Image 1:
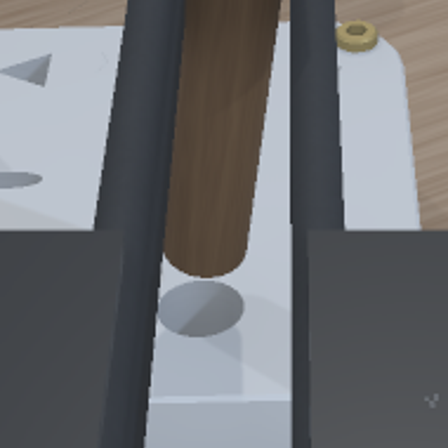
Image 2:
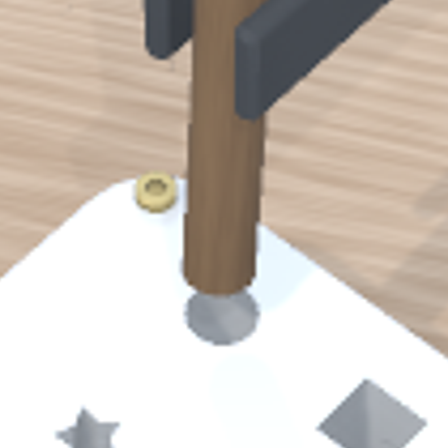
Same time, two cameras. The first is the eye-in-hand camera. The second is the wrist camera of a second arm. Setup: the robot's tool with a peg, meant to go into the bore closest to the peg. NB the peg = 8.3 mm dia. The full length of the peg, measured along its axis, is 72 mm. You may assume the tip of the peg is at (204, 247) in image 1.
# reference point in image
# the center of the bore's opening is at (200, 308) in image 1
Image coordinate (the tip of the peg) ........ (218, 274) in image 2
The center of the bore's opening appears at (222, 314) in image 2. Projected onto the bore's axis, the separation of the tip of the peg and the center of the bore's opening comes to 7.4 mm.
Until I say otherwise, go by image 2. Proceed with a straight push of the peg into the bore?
Not yet. Swing the peg's top 14 degrees toward the camera, pivoting on its tip. Shift the peg 0.6 mm right. Then slide it straight in.

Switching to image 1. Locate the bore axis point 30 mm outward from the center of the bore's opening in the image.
(183, 48)

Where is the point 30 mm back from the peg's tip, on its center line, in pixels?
(230, 17)

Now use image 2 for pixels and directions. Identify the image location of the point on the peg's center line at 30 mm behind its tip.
(231, 61)

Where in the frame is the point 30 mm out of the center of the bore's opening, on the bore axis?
(228, 155)

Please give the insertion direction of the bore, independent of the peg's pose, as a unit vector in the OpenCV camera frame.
[-0.03, 0.55, 0.84]

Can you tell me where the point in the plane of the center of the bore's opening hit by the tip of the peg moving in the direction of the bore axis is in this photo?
(217, 310)

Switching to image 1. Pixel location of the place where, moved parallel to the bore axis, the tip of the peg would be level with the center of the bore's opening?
(207, 307)

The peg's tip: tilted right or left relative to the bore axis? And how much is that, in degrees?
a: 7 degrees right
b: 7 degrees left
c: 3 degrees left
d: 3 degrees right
b

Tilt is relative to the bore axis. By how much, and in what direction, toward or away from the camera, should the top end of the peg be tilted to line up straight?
12° away from the camera

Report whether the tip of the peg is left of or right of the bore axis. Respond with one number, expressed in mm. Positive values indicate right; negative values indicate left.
+0.7

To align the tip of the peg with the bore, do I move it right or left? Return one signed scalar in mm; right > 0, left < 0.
-0.7
